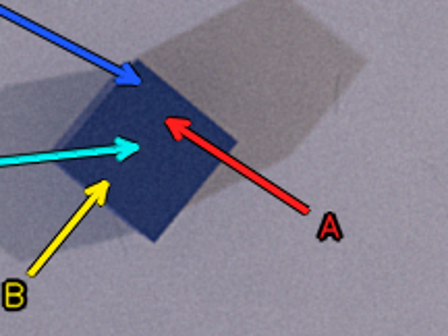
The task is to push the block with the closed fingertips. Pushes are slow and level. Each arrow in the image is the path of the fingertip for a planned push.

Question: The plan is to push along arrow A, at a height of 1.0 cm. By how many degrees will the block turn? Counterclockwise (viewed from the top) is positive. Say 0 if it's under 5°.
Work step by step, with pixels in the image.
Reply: The push goes from (305, 210) to (169, 121).
In the image, it goes mostly left.
The center of mass is at (137, 149).
The push's line passes above the center of mass.
Pushing left, above the center of mass, turns it counterclockwise.
Answer: 41
